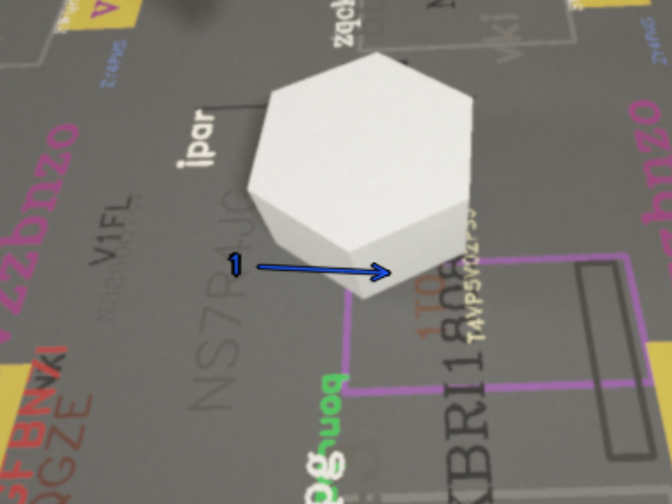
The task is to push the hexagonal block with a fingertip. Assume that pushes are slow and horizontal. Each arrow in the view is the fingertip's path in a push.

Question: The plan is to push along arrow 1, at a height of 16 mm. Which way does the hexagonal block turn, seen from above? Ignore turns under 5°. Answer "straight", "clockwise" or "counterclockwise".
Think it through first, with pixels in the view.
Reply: The push goes from (259, 266) to (387, 272).
In the view, it goes mostly right.
The center of mass is at (370, 173). Projected to the push's height, it's at (371, 177).
The push's line passes below the center of mass.
Pushing right, below the center of mass, turns it counterclockwise.
Answer: counterclockwise
